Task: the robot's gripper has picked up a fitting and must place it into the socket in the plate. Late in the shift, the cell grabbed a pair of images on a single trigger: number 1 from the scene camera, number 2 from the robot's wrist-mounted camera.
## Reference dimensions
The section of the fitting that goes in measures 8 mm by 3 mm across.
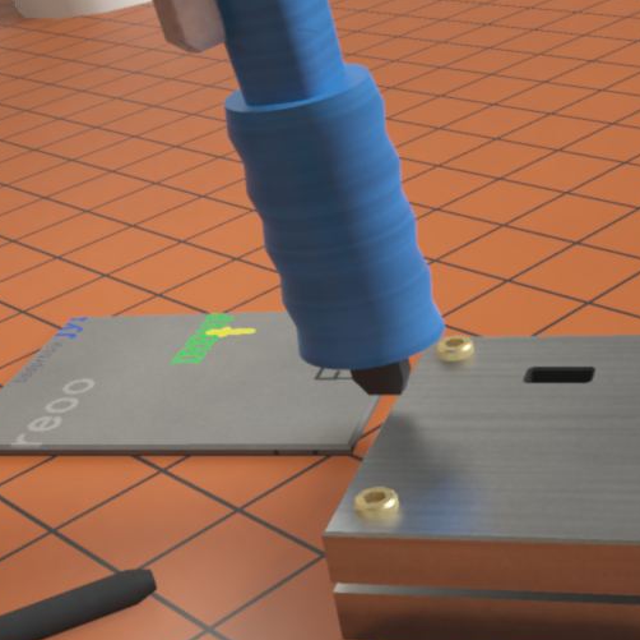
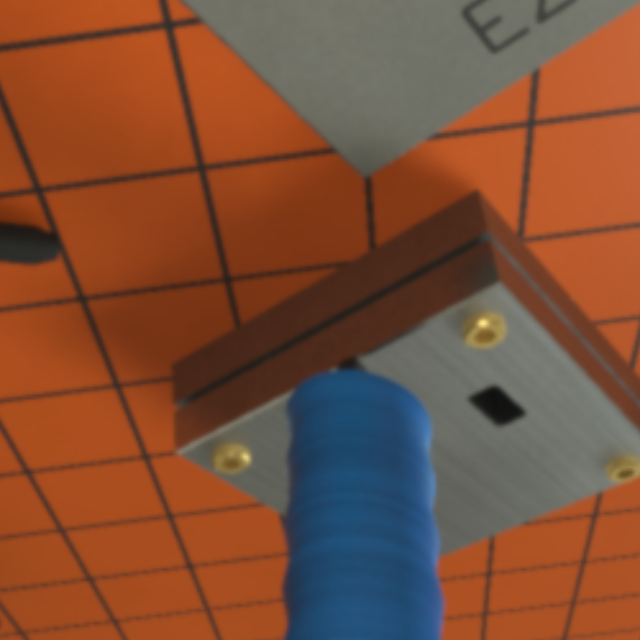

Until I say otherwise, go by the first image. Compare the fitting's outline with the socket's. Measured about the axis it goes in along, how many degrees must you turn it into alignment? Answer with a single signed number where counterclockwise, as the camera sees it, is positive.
+8 degrees
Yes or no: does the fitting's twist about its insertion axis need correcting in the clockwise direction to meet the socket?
No
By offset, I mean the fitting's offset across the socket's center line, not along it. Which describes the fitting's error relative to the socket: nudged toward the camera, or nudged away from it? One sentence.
It's nudged toward the camera.
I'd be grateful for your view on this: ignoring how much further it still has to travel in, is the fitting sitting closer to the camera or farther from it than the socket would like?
closer
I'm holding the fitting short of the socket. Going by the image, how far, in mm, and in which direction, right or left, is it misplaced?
24.1 mm, left
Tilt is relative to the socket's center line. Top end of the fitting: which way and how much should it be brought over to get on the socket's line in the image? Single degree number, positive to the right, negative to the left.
6°
